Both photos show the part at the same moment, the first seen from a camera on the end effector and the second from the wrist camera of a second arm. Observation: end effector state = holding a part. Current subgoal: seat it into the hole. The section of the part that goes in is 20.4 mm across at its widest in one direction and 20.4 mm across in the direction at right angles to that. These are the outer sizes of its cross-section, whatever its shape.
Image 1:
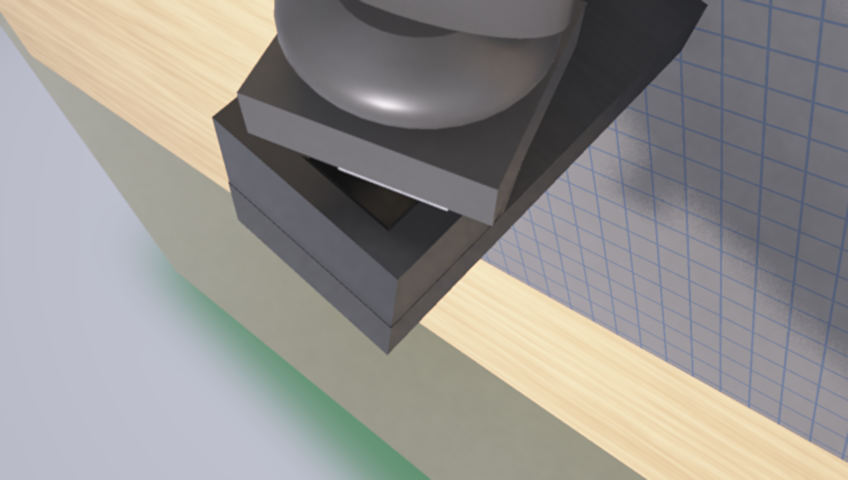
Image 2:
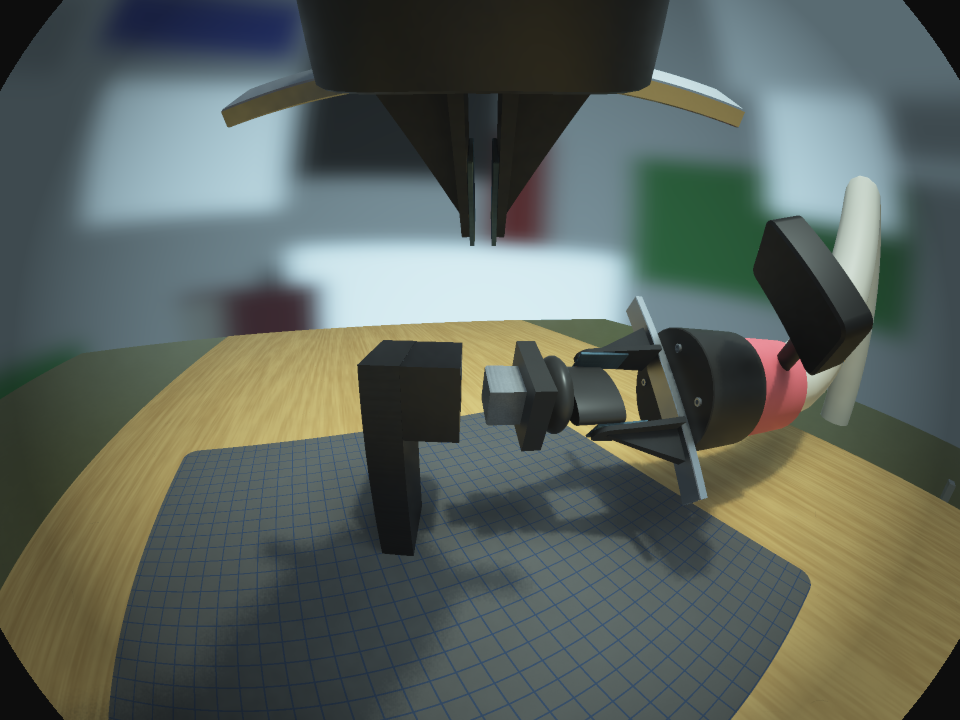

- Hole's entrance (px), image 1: [385, 155]
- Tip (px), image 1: [416, 147]
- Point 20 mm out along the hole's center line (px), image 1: [390, 96]
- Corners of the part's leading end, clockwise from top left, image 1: [390, 89], [488, 124], [445, 210], [342, 170]
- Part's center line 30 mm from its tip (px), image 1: [417, 29]
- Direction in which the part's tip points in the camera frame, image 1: [0.00, 0.48, 0.88]
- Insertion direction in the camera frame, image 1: [-0.07, 0.41, 0.91]
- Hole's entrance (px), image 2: [460, 389]
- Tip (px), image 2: [485, 395]
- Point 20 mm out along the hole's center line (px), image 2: [500, 390]
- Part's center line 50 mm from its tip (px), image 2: [581, 393]
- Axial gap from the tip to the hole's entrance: 12 mm
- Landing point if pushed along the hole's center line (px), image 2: [460, 394]
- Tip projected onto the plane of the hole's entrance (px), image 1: [412, 179]
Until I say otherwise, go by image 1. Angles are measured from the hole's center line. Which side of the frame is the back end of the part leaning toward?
Left
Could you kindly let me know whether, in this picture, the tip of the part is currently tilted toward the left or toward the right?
The tip is tilted toward the right.
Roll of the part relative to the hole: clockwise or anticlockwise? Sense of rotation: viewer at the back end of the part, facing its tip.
Anticlockwise
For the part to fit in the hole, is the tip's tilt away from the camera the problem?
No
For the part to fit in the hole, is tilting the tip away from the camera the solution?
Yes
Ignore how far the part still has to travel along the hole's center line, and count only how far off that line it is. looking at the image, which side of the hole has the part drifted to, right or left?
right
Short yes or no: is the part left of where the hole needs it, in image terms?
No
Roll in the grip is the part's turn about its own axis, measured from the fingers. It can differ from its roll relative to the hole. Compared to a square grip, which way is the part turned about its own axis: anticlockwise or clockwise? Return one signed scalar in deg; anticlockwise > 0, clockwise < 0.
-24
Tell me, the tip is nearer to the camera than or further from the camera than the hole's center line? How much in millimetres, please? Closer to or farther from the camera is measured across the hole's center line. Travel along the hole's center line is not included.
Nearer, 5 mm
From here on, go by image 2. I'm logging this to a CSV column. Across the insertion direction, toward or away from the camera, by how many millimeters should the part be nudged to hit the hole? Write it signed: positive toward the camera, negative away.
-7
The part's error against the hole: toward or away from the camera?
Toward
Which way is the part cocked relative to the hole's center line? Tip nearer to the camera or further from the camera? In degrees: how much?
Nearer, 6°
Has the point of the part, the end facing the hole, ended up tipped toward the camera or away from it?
Toward the camera
